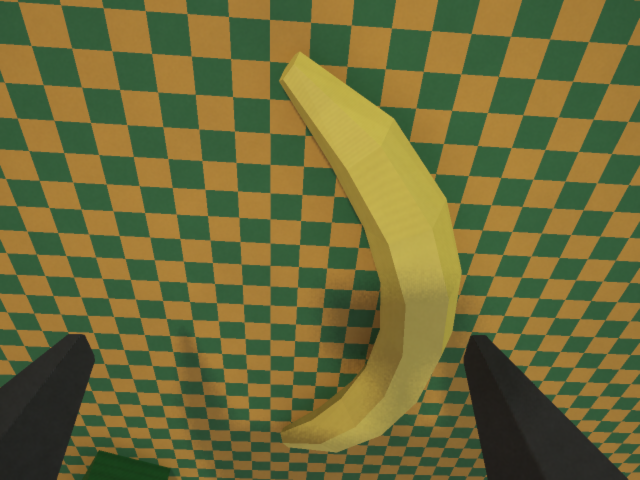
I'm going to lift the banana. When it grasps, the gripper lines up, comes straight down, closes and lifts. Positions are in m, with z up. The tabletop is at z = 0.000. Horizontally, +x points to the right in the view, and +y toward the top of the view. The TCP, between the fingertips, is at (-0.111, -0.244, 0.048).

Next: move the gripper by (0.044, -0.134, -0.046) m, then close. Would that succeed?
No.

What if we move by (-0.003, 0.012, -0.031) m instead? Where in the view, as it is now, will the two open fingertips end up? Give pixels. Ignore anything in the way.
(108, 237) and (439, 238)

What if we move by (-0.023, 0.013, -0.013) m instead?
(8, 274) and (379, 275)
